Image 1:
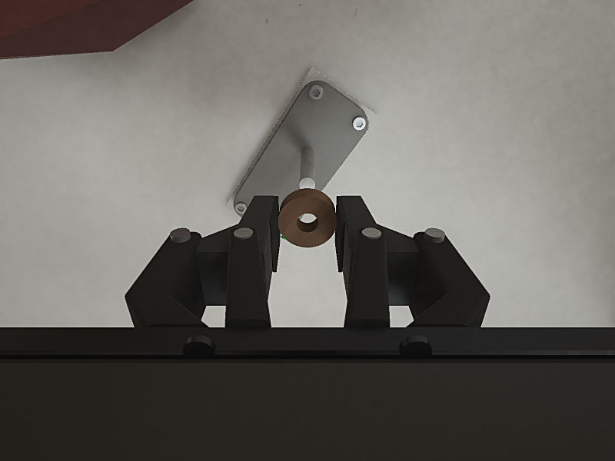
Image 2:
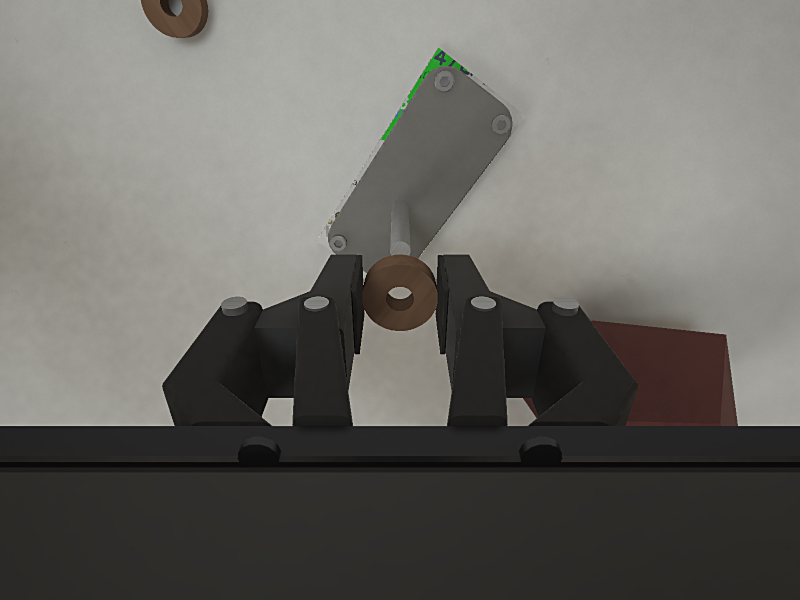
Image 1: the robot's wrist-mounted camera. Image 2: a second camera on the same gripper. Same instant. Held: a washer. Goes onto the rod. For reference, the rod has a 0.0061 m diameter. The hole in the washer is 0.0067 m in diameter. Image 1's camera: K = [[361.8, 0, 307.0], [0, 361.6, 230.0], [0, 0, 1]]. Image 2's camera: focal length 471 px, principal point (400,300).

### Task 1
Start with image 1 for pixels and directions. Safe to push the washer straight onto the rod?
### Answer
Yes. It's lined up and straight, so guide it straight on.
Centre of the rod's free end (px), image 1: (307,185)
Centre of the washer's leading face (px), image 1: (307,213)
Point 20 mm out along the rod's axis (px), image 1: (307,208)
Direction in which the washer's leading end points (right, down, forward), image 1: [0.00, -0.51, 0.86]
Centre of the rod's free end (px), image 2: (400,250)
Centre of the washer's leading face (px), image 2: (400,287)
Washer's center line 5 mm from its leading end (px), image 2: (400,296)
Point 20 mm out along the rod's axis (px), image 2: (400,282)
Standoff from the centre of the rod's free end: 23.2 mm
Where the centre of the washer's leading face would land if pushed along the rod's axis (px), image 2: (400,250)
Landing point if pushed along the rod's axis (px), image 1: (307,185)
